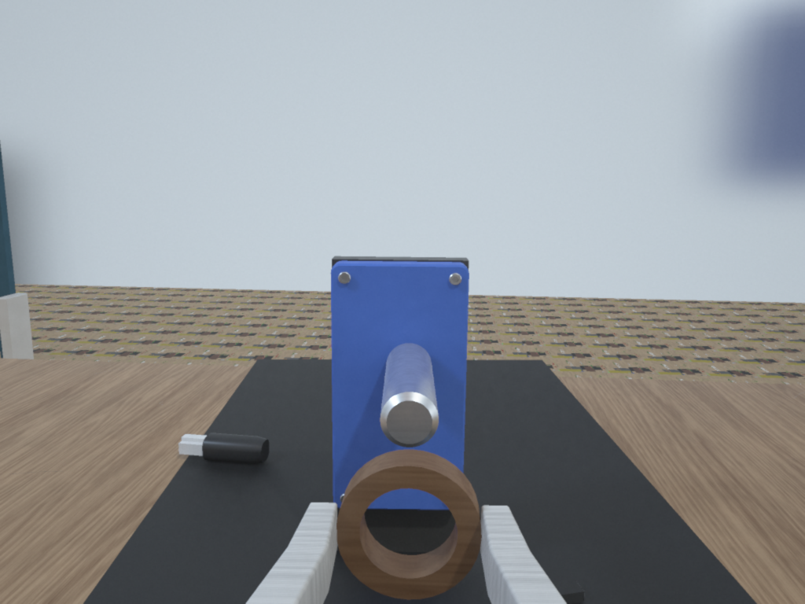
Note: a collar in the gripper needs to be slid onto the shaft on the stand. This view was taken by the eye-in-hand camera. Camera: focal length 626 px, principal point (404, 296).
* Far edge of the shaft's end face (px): (409, 444)
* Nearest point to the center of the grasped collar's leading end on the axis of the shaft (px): (410, 495)
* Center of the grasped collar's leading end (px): (410, 513)
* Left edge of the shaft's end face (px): (386, 422)
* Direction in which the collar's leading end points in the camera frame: [0.05, -0.18, 0.98]
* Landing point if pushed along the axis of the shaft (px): (409, 436)
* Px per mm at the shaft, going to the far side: 3.2
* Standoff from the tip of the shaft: 44 mm
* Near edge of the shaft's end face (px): (409, 400)
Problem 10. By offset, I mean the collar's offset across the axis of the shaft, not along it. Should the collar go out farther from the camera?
No
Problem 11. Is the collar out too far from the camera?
Yes
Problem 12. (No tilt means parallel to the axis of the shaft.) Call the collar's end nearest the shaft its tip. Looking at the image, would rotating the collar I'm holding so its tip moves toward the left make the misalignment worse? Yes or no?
No
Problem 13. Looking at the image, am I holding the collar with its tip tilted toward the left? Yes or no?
No
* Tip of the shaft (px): (409, 422)
